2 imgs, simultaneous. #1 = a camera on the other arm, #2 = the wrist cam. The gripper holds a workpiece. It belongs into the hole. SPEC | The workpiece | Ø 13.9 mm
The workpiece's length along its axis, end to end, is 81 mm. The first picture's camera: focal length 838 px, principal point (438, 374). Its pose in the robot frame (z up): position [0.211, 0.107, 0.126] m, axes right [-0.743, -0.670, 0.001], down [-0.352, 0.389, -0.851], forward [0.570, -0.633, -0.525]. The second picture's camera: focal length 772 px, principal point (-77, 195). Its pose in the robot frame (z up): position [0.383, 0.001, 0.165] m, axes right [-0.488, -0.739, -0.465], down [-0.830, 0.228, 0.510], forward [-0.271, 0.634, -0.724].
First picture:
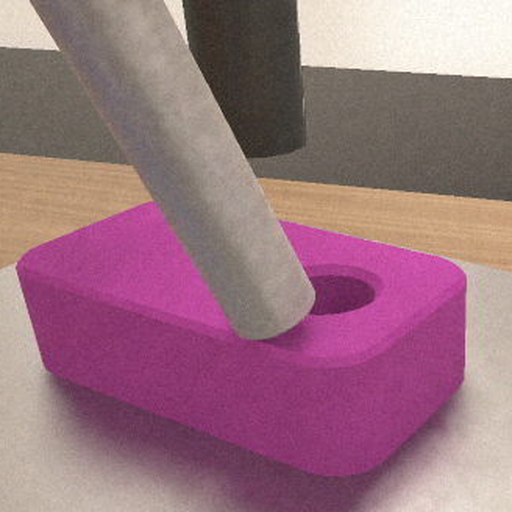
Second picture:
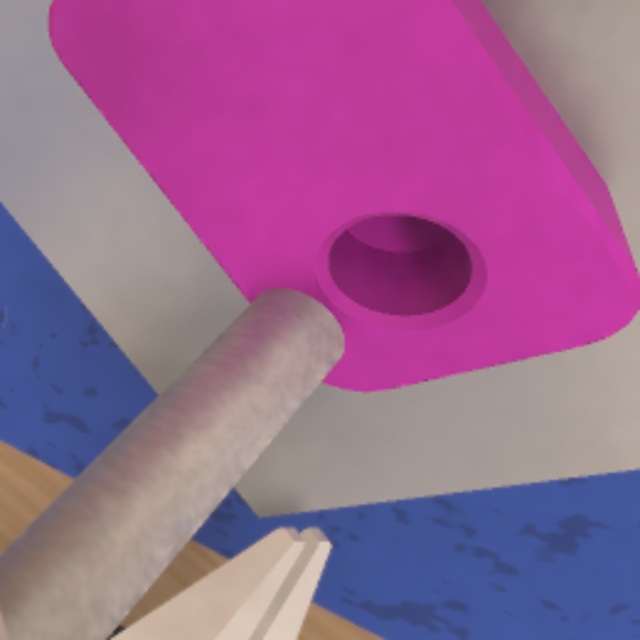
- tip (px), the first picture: (276, 313)
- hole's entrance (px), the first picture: (325, 288)
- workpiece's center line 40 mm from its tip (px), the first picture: (140, 75)
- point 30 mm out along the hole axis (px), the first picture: (311, 111)
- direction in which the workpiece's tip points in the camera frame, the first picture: [0.31, 0.71, 0.64]
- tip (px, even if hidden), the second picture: (299, 324)
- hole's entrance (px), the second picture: (396, 273)
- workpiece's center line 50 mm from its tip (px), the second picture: (88, 555)
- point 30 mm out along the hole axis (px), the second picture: (391, 432)
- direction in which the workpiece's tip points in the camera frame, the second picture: [0.74, -0.46, 0.50]
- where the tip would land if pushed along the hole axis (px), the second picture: (301, 315)
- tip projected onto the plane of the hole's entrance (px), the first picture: (278, 326)
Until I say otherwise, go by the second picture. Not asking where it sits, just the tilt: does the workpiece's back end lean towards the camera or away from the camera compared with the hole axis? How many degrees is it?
away, 1 degree
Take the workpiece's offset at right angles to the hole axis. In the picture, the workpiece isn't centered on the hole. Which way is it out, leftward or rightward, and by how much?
Leftward, 11.4 mm
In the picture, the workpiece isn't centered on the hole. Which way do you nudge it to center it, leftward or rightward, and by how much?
Rightward, 11.4 mm
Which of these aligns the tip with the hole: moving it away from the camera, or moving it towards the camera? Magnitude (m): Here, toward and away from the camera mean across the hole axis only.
towards, 0.0100 m
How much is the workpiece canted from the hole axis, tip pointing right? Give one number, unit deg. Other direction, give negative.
21
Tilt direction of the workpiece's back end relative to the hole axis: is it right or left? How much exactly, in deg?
left, 21 degrees
